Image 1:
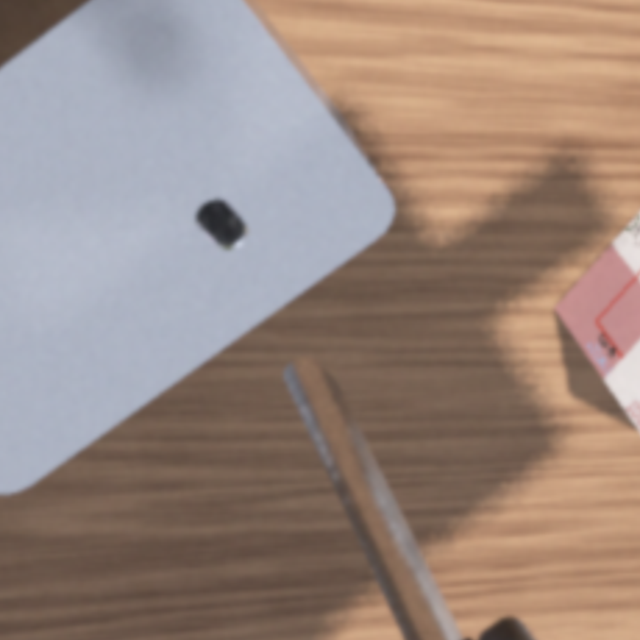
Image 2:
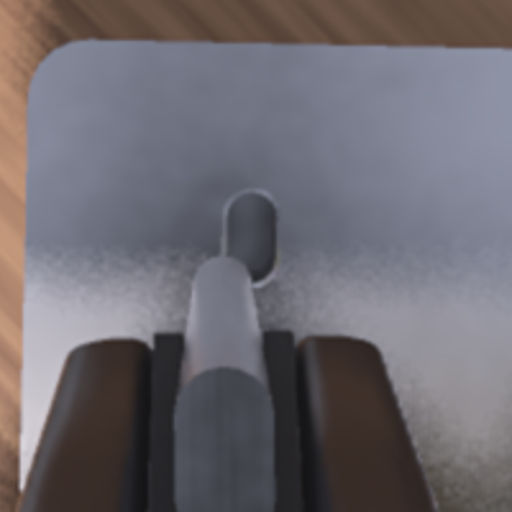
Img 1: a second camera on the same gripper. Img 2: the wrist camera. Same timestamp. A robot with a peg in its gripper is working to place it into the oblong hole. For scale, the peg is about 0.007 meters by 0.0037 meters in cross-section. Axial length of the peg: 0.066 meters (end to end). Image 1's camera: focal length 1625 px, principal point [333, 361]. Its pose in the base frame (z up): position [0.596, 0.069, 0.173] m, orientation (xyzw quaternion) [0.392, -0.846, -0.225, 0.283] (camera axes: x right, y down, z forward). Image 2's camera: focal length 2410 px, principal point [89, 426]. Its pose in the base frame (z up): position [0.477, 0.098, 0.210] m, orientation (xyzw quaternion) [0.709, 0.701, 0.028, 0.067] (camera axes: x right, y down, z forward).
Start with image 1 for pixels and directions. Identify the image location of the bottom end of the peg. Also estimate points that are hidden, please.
[310, 380]

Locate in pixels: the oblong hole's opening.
[221, 225]

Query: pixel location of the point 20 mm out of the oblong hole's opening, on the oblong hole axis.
[268, 325]

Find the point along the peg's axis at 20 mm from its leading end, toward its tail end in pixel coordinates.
[375, 515]

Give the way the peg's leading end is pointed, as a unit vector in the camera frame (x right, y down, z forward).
[-0.30, -0.60, 0.74]

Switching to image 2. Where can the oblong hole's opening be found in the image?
[251, 238]

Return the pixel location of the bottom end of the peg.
[222, 309]

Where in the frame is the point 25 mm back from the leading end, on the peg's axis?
[223, 348]

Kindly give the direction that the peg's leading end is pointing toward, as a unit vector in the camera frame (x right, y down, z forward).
[0.05, -0.13, 0.99]

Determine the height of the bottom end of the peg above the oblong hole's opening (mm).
34.2

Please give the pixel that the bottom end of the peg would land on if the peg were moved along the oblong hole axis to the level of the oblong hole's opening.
[222, 272]

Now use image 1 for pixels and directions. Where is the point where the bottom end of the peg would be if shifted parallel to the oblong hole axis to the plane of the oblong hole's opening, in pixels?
[224, 199]

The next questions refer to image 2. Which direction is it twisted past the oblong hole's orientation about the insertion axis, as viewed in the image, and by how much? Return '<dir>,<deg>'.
counterclockwise,3

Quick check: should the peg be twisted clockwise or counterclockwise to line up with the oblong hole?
clockwise

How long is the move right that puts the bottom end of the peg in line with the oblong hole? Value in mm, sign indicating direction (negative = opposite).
2.3

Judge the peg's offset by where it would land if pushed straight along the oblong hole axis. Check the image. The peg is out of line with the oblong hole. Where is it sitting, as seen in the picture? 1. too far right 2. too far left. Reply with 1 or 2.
2

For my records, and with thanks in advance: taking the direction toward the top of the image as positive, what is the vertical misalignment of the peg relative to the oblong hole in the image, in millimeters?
-2.7 mm

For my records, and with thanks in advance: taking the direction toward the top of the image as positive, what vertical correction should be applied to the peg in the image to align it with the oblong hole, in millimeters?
+2.7 mm
